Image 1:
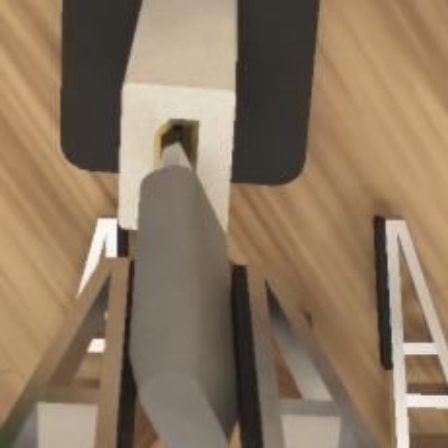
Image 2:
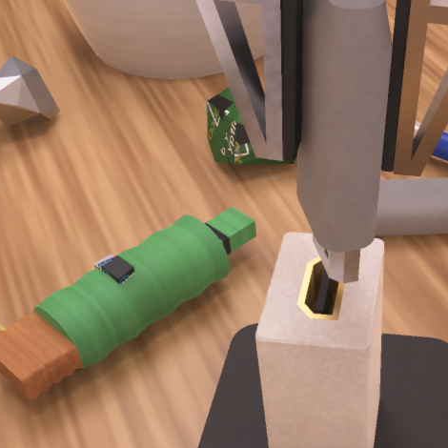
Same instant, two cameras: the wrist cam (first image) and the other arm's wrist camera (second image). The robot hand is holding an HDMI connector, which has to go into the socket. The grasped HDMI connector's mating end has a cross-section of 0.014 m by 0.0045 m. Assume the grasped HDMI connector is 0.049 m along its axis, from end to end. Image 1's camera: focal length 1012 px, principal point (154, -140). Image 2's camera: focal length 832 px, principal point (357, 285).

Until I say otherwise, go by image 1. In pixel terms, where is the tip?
(183, 180)
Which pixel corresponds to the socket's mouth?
(175, 162)
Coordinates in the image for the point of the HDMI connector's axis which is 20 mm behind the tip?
(183, 260)
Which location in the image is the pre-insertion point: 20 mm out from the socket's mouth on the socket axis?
(167, 235)
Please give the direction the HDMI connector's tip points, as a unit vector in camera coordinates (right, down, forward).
[0.03, -0.29, 0.96]
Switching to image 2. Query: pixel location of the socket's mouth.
(323, 284)
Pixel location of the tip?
(332, 257)
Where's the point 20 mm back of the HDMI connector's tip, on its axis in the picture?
(337, 163)
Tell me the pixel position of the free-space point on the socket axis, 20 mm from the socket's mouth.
(320, 194)
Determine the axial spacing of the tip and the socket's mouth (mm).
6.1 mm
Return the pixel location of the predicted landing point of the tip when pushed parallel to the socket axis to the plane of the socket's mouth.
(333, 283)
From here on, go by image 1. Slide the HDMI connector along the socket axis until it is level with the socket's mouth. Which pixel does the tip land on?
(185, 159)
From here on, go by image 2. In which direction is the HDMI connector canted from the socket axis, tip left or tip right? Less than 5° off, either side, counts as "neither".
neither
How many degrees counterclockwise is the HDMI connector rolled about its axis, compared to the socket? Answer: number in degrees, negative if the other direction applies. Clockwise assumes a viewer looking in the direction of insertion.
25
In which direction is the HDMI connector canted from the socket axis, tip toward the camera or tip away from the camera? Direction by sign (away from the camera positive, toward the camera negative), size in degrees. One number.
1
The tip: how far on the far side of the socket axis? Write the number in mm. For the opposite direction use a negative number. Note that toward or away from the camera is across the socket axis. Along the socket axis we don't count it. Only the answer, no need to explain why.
0.4
